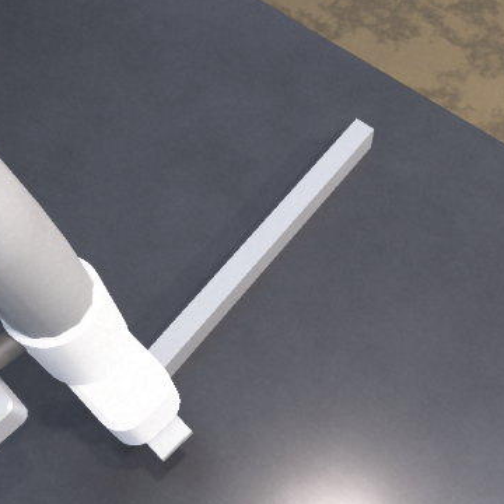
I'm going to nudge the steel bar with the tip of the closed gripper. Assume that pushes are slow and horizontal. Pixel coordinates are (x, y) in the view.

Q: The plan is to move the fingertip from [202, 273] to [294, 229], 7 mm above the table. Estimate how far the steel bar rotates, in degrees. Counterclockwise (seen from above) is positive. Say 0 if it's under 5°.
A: 0
